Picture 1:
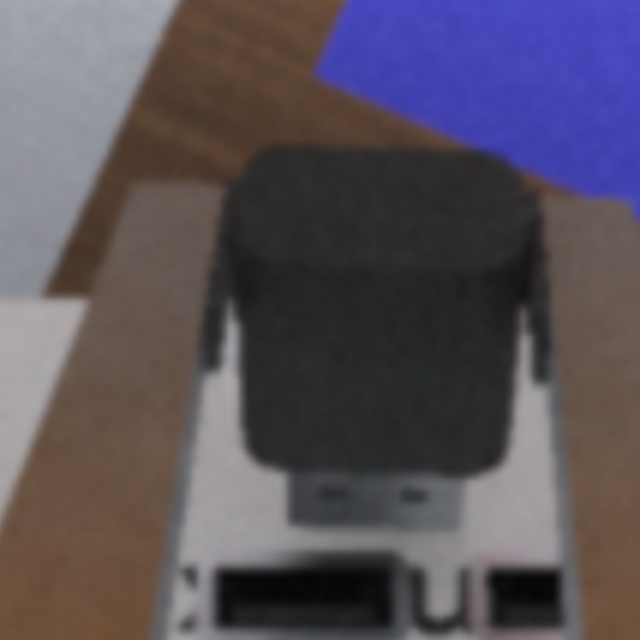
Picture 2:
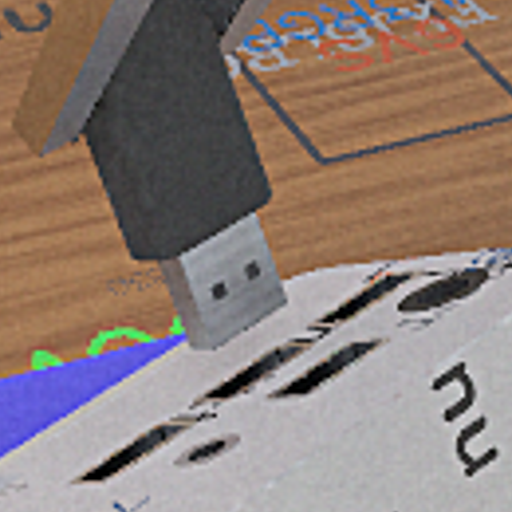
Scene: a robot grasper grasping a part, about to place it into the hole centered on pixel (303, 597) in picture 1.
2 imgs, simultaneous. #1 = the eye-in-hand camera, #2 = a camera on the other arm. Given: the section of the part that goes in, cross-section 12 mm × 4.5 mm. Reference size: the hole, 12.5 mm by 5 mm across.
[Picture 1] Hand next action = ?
Swing the part's tail end 2.9 degrees further from the camera, pivoting on its tip. Shift the part 5 mm to the left and 5 mm nearer to the camera. Then slide it straight in.
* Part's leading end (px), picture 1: (374, 501)
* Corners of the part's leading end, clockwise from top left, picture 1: (289, 469), (462, 474), (461, 534), (286, 528)
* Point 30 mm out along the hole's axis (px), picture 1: (301, 364)
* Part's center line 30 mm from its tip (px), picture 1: (379, 278)
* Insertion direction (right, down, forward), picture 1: [-0.01, 0.64, 0.77]
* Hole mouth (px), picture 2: (253, 372)
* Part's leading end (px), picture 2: (240, 327)
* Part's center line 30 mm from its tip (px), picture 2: (147, 78)
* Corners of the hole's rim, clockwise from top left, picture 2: (200, 399), (277, 348), (307, 346), (229, 398)
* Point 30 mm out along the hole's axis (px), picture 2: (151, 121)
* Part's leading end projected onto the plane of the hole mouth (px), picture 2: (251, 355)
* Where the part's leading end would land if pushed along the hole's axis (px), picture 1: (374, 527)
